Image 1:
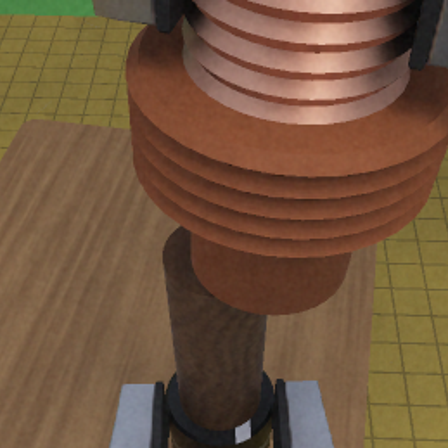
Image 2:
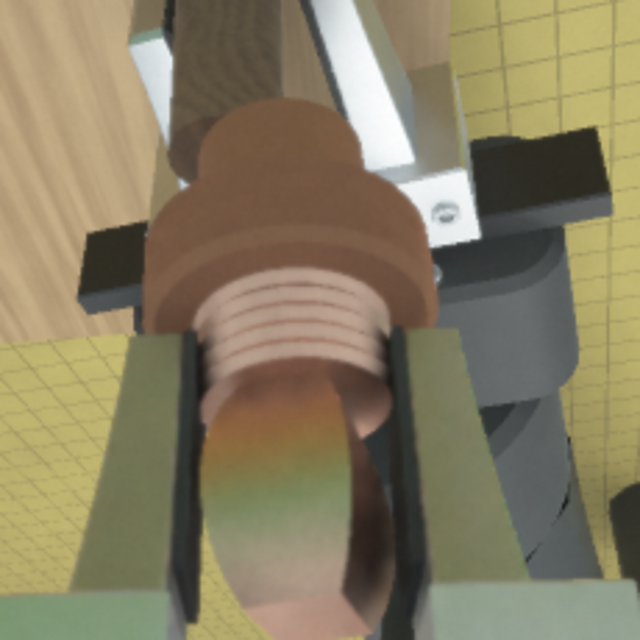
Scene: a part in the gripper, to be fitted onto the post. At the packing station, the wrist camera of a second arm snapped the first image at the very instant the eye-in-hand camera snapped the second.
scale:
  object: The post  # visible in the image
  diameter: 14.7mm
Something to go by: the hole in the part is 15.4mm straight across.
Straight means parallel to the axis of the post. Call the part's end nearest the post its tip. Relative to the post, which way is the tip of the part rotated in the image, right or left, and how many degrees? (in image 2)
Left, 2 degrees
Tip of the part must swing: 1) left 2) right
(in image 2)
2
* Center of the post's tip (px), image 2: (226, 157)
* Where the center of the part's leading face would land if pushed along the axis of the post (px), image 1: (268, 261)
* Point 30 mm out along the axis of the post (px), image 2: (222, 363)
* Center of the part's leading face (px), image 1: (269, 257)
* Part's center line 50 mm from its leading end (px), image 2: (304, 524)
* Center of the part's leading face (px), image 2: (281, 159)
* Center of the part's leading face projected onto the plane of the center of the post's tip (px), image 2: (281, 154)
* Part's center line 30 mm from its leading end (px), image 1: (301, 15)
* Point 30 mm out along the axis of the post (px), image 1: (212, 23)
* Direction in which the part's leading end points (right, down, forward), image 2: [-0.06, -0.85, 0.53]
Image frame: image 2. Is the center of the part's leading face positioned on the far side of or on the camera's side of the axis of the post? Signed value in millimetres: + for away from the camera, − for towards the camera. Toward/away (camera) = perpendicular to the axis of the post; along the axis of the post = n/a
-0.7
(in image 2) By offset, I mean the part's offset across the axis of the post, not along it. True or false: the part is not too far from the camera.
True
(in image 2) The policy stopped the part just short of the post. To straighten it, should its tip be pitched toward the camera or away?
Its tip should be pitched toward the camera.
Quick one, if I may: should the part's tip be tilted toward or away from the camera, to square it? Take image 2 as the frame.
Toward
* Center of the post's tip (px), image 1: (217, 254)
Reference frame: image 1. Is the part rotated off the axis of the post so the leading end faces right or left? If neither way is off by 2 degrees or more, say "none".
Left
